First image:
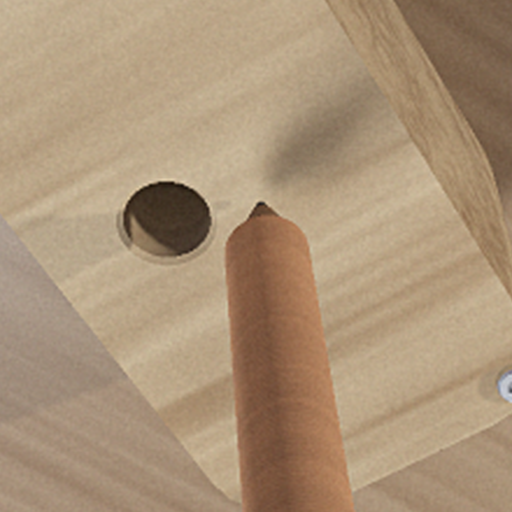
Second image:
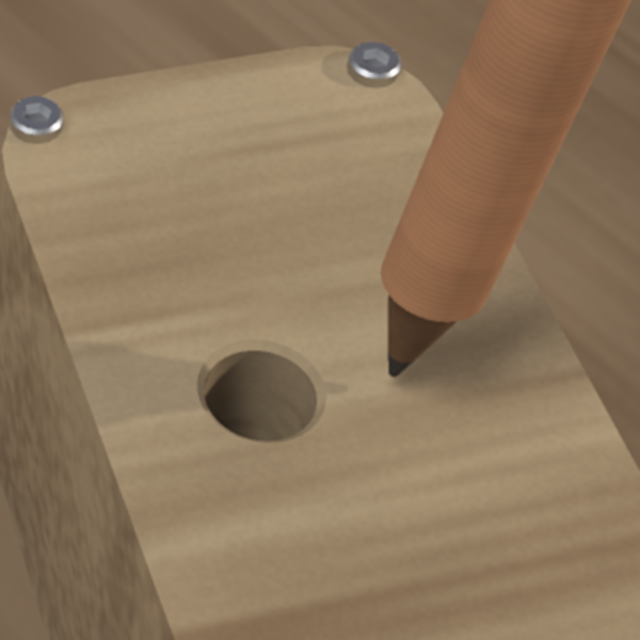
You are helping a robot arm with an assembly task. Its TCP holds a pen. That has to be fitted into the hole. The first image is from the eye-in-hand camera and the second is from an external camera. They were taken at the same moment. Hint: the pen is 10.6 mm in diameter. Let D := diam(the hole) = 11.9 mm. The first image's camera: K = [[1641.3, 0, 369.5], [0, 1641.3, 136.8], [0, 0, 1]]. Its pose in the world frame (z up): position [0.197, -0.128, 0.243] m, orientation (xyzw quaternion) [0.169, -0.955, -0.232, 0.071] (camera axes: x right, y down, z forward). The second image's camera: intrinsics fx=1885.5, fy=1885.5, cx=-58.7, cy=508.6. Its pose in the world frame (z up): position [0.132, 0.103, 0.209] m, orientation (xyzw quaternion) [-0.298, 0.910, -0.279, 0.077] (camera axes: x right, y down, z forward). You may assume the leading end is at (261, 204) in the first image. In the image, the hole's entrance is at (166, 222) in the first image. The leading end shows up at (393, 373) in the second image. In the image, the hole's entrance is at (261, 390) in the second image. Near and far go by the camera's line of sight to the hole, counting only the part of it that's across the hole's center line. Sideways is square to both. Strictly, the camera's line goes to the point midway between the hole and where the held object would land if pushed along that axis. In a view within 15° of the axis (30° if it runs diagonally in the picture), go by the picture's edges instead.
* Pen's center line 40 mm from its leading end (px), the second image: (526, 74)
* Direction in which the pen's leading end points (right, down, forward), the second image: [-0.10, 0.59, 0.80]
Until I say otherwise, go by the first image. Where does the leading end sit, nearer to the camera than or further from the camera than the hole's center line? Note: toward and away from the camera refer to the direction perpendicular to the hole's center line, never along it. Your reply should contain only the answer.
Nearer
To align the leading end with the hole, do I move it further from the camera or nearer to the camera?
Further
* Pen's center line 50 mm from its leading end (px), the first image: (286, 414)
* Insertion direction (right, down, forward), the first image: [-0.06, -0.47, 0.88]
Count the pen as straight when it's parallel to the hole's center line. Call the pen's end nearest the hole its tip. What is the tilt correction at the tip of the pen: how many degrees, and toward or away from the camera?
4° toward the camera
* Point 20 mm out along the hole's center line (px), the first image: (158, 305)
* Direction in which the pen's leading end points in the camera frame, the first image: [-0.11, -0.40, 0.91]
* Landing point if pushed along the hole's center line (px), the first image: (261, 194)
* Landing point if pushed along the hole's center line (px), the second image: (387, 388)
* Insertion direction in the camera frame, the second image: [-0.03, 0.55, 0.83]
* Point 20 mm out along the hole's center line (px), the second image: (296, 264)
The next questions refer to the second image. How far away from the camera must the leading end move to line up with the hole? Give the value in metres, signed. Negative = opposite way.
-0.0051
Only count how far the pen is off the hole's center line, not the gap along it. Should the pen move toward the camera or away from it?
toward
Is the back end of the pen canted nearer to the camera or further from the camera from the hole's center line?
Further
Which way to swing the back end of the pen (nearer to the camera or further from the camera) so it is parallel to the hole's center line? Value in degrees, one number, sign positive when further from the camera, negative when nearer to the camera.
-4
